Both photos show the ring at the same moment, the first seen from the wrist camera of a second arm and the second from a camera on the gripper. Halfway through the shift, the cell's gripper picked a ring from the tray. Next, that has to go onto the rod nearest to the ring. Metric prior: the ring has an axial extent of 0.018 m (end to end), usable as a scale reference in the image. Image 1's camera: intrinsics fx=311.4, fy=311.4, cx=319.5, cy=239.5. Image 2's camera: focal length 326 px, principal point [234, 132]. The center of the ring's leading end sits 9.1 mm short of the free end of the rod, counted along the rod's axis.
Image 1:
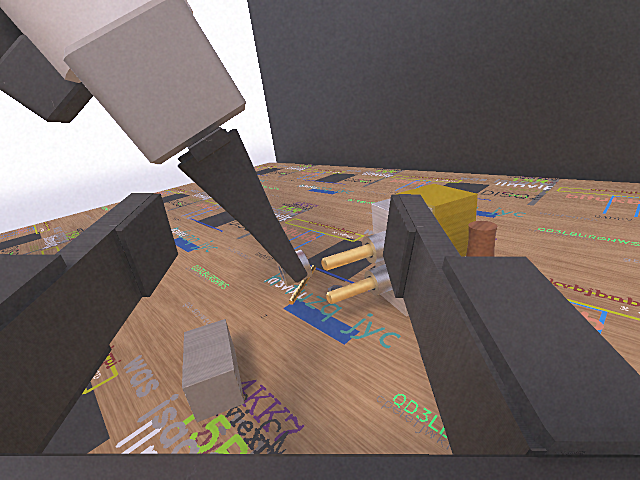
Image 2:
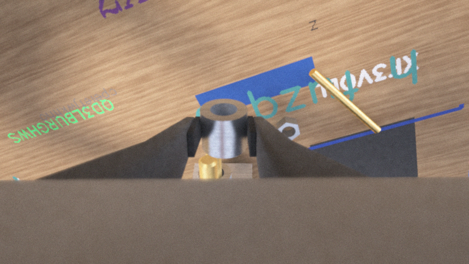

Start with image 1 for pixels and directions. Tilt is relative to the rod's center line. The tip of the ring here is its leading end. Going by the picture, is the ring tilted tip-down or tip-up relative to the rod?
tip-up

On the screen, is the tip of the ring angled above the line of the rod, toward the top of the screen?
Yes

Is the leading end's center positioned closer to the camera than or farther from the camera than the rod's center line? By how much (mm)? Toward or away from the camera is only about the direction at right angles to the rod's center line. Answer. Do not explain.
6.2 mm farther
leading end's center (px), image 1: [306, 262]
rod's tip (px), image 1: [323, 264]
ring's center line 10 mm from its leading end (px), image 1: [292, 268]
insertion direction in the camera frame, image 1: [0.91, -0.27, 0.32]
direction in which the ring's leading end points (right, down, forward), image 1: [0.89, -0.36, 0.27]
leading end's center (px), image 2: [224, 145]
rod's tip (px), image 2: [207, 159]
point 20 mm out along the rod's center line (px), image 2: [205, 123]
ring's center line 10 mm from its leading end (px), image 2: [224, 125]
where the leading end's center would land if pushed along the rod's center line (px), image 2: [224, 161]
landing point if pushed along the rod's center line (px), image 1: [318, 258]
